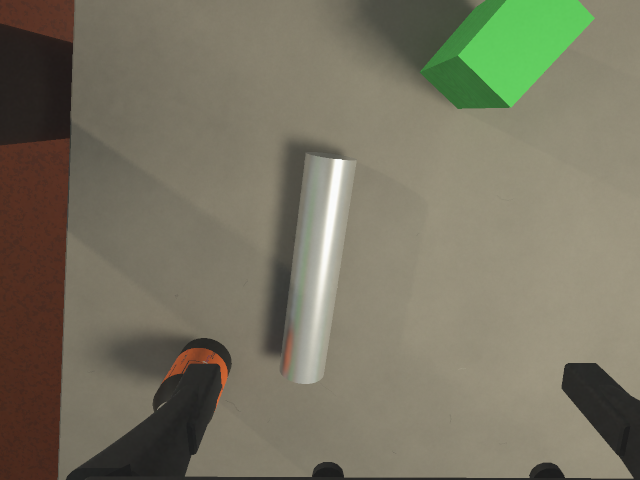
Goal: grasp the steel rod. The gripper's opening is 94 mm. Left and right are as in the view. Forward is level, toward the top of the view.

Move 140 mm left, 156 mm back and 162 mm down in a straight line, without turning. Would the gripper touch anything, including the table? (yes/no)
no
